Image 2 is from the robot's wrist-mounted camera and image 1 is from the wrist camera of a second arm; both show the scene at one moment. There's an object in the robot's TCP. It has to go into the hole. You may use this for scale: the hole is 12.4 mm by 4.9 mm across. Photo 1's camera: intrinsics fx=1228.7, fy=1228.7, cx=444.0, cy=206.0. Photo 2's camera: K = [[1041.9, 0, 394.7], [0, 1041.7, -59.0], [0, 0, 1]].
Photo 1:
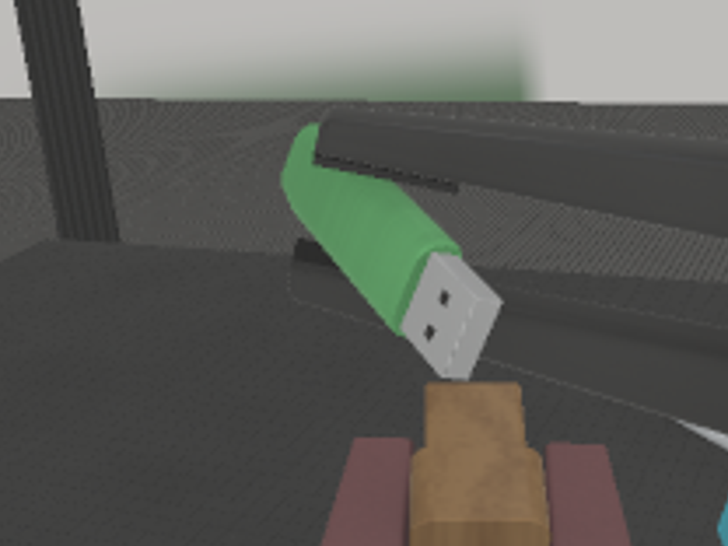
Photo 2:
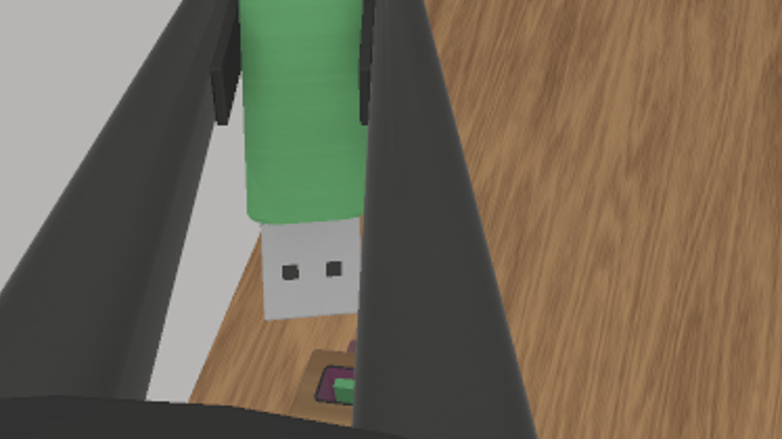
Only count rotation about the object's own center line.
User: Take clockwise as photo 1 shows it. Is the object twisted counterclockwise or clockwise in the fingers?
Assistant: Clockwise
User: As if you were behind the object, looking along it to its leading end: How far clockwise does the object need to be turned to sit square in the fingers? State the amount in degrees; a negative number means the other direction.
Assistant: 9
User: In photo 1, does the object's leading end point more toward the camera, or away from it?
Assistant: Toward
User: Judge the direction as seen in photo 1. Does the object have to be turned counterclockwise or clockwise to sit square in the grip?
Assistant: Counterclockwise
